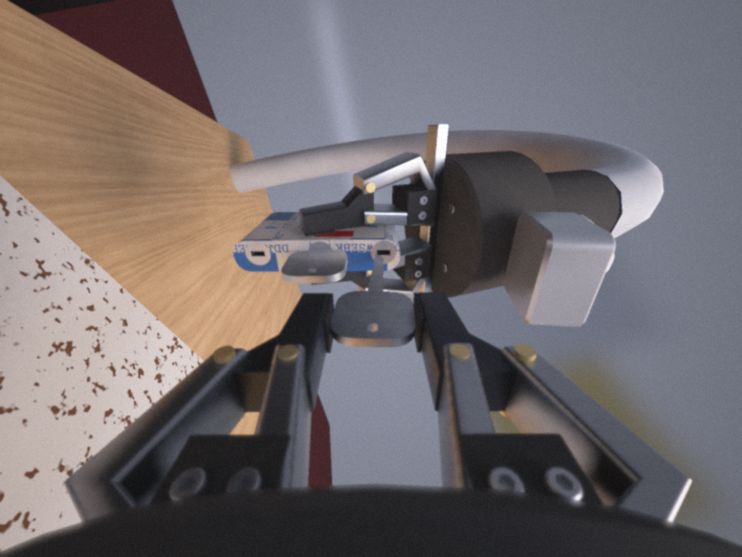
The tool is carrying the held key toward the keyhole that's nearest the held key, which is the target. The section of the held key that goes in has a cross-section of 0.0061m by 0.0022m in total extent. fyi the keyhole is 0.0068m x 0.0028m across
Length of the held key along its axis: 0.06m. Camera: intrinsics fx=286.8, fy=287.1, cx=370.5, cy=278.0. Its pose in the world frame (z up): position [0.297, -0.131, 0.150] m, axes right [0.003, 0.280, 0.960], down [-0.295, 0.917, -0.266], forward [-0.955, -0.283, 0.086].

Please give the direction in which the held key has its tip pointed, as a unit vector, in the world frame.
[-0.69, -0.68, 0.25]
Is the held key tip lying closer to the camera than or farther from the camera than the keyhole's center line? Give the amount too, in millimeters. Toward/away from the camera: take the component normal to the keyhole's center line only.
1 mm farther
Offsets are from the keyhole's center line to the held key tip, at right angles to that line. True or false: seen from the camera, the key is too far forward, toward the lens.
False
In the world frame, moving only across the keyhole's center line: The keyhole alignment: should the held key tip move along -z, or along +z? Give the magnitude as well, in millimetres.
3 mm +z
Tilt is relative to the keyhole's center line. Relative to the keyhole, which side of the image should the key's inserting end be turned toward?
Left
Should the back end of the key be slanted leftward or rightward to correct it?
It should be slanted rightward.
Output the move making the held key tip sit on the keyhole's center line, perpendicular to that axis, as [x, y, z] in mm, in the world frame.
[1.1, -0.2, 3.2]
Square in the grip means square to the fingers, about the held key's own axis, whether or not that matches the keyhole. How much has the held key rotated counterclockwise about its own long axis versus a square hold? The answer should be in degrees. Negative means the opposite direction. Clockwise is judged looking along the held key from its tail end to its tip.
0
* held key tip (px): (377, 257)
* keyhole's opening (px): (383, 252)
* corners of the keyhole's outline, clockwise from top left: (376, 249), (390, 249), (390, 255), (376, 255)
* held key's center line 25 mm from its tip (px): (375, 283)
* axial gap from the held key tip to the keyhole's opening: 2 mm
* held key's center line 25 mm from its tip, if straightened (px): (378, 282)
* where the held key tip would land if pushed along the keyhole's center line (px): (377, 255)
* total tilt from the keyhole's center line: 3°
